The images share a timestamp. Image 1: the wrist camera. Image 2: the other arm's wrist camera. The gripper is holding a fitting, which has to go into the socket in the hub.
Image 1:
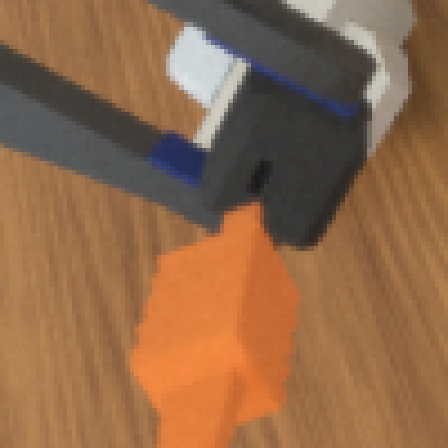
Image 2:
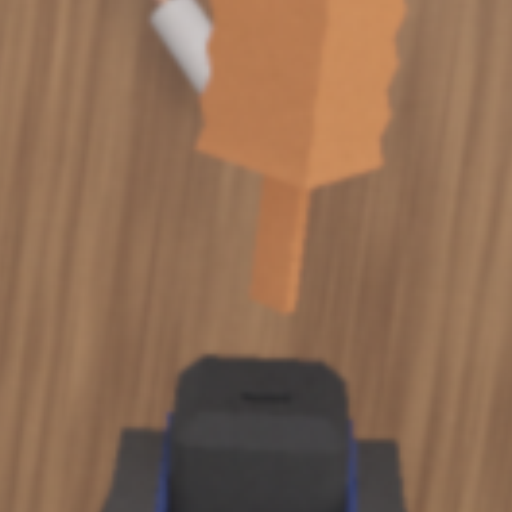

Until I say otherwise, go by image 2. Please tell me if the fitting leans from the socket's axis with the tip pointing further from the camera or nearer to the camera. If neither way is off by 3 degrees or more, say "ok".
ok
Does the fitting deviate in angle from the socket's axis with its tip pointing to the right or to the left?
left
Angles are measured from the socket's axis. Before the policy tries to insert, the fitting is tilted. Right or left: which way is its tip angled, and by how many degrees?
Left, 3 degrees
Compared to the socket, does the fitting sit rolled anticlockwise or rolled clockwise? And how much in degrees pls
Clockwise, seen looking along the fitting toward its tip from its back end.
Unclear from this view: somewhere between 52 degrees clockwise and 22 degrees clockwise. I'd look again from closer, or from another side.
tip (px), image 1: (244, 212)
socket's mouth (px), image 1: (260, 178)
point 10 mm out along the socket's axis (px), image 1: (252, 215)
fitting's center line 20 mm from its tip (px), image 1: (223, 305)
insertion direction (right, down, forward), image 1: [0.16, -0.55, 0.82]
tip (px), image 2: (271, 304)
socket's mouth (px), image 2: (268, 396)
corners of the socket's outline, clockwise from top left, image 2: (244, 391), (292, 393), (292, 401), (243, 399)
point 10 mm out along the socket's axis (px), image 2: (273, 303)
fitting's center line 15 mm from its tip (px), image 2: (289, 152)
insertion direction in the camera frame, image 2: [-0.04, 0.90, 0.43]
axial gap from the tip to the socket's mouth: 10 mm
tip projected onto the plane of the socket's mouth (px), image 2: (266, 401)
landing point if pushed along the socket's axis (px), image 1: (252, 174)
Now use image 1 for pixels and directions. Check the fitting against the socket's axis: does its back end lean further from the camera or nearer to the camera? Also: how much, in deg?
3 degrees further
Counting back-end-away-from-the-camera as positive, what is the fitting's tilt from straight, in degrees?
3 degrees
